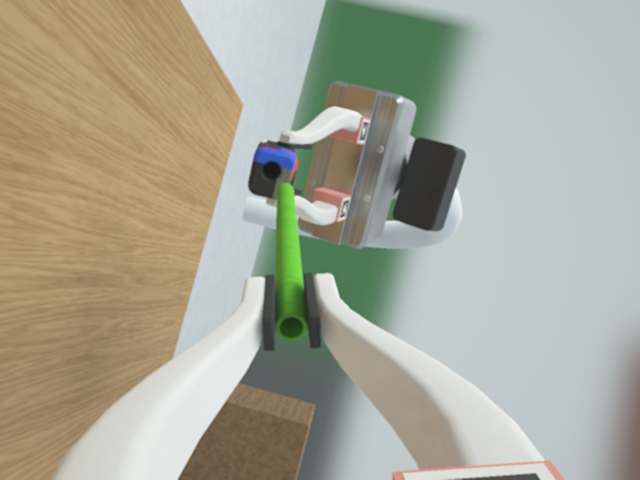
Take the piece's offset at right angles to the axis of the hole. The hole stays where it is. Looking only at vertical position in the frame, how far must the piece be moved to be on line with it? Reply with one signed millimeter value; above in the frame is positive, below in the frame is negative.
+6.6 mm

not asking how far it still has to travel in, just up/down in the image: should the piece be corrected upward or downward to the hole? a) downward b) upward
b

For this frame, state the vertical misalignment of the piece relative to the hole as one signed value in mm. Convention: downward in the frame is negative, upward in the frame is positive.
-6.6 mm

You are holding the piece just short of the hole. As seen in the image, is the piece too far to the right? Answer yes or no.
Yes

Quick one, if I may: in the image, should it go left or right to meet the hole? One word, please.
left

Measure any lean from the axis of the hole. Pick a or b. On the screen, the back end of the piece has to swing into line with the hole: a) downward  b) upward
b

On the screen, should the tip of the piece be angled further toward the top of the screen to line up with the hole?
No
